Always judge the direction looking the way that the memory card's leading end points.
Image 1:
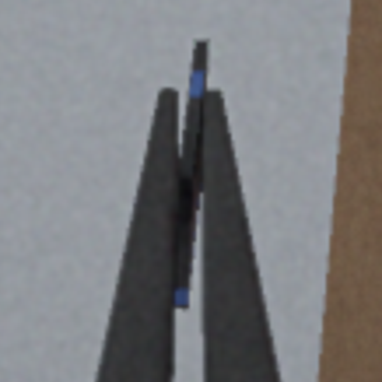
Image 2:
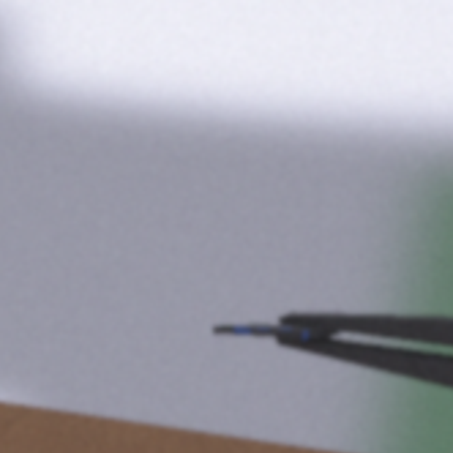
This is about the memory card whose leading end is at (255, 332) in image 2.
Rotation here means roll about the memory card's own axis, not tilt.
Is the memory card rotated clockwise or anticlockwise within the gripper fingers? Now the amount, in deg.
5 degrees clockwise
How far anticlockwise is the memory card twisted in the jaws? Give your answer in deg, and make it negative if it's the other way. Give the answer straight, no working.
-5
